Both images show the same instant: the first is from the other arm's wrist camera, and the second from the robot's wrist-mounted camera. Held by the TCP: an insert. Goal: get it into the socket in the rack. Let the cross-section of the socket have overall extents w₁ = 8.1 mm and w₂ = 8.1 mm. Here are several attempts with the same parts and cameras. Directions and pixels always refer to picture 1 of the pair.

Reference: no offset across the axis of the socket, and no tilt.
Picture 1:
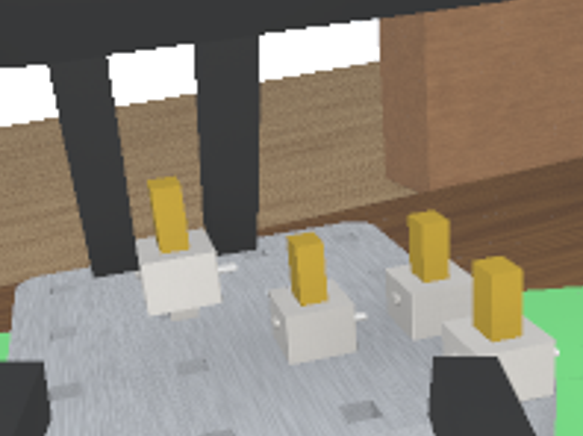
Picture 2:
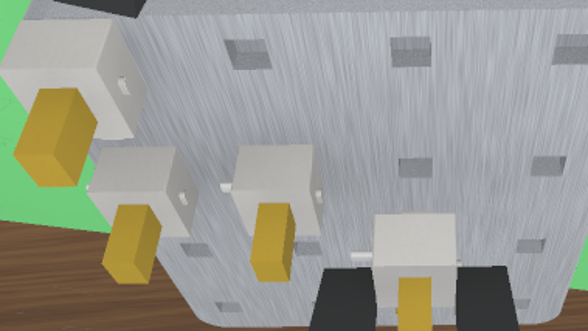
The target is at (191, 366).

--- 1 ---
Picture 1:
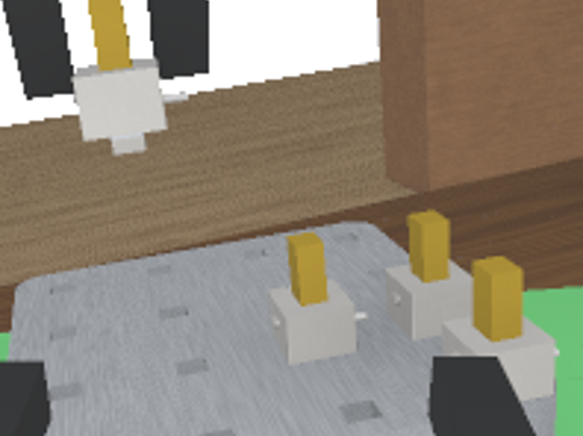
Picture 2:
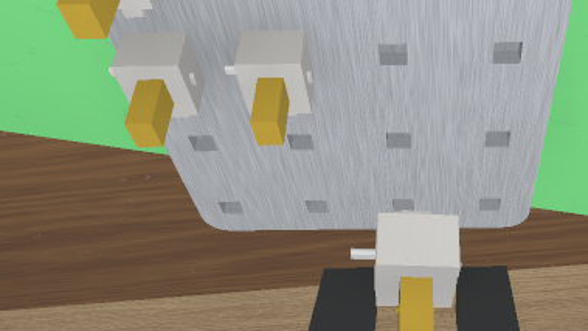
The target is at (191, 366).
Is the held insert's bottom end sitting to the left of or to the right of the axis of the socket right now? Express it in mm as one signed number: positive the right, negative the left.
-6.3
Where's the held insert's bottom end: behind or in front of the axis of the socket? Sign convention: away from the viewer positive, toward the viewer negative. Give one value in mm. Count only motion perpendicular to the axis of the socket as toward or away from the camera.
-4.0
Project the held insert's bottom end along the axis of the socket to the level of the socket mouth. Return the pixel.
(168, 377)
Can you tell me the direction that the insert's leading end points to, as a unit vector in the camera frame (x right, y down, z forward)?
[0.11, 0.91, 0.40]

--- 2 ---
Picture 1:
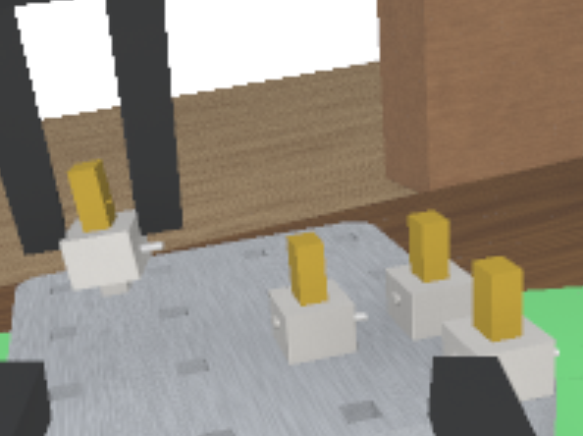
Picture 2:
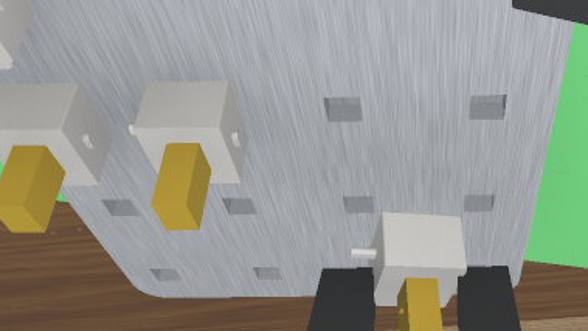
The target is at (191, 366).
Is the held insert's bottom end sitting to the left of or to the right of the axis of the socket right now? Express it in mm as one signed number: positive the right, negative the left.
-15.6
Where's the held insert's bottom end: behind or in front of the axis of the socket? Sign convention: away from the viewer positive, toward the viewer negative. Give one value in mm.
17.6
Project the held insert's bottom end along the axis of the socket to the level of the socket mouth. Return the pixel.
(129, 348)
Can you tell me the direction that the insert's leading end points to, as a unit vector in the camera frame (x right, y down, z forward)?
[0.19, 0.90, 0.38]

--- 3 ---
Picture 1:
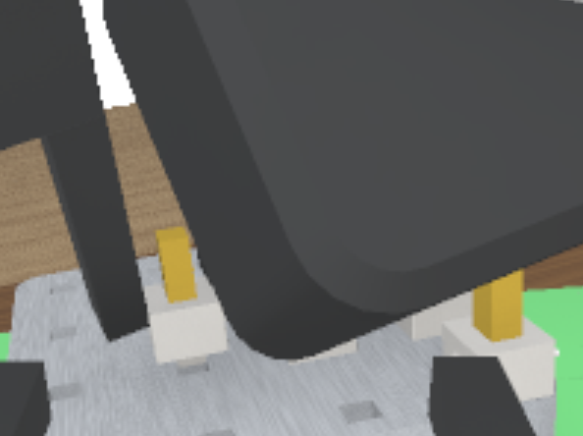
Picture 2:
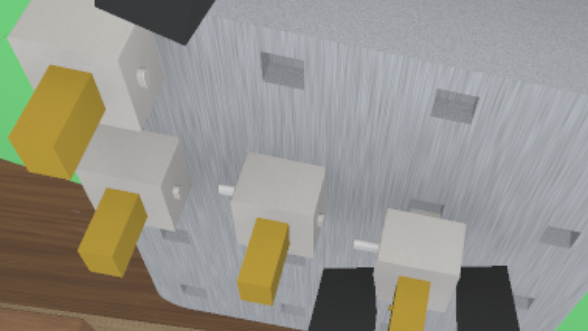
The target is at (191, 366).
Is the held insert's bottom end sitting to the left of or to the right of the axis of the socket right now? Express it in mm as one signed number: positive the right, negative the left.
0.0
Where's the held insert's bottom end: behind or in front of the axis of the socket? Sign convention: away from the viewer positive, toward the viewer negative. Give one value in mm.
0.1
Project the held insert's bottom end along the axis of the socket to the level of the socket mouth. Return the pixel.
(191, 366)
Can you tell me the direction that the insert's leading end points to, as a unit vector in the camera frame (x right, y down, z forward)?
[0.11, 0.91, 0.40]

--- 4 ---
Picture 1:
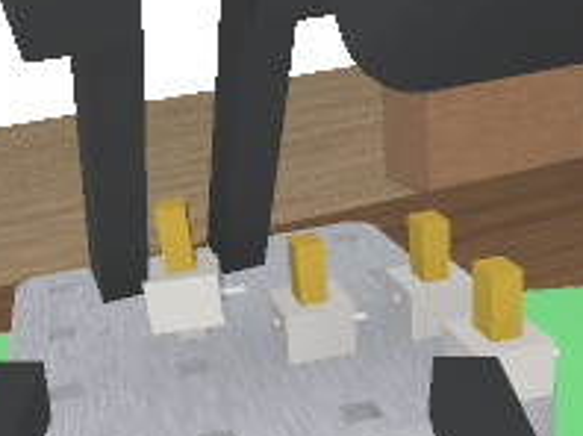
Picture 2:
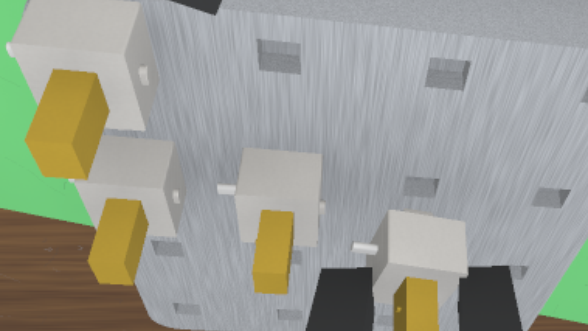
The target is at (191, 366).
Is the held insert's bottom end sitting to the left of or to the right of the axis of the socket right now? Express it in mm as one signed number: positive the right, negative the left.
1.8
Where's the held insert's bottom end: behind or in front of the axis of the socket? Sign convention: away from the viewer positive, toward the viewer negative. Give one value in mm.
-0.5
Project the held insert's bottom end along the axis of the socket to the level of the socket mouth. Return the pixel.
(198, 366)
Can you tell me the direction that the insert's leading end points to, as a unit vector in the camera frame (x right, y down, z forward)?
[0.14, 0.92, 0.37]
